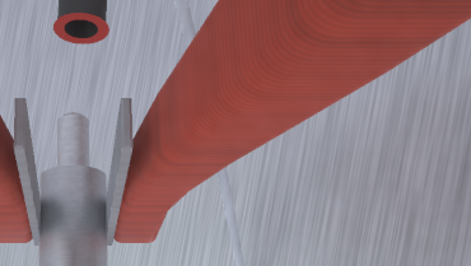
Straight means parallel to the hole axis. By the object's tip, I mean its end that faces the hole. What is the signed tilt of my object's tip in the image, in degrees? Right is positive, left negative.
-3°
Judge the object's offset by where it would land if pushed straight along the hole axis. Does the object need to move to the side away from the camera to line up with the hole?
No
